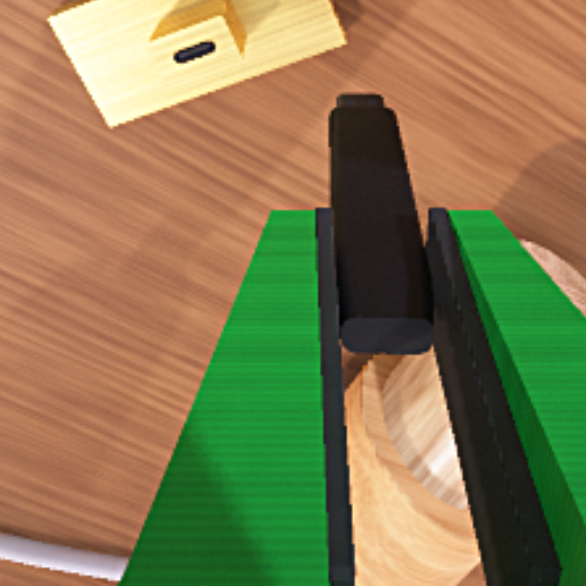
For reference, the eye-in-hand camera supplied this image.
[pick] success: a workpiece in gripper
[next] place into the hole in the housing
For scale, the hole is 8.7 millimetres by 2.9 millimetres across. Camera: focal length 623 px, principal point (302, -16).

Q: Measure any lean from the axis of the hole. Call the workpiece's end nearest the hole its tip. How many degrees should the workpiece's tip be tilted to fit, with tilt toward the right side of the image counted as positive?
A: -2°
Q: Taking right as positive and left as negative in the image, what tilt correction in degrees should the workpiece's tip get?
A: -2°
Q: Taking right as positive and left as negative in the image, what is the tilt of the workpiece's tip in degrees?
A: 2°
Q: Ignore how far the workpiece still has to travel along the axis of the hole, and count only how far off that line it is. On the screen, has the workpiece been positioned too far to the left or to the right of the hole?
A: It has been positioned too far to the right.
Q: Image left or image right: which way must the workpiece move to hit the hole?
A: Image left
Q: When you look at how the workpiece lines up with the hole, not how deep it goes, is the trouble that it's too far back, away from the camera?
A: Yes
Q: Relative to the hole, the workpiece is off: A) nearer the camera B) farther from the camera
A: B
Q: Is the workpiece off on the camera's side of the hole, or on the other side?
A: the other side
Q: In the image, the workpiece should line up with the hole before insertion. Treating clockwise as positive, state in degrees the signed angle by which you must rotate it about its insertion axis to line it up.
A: -21°
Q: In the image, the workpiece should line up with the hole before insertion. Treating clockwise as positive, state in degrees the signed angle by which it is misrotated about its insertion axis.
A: +21°
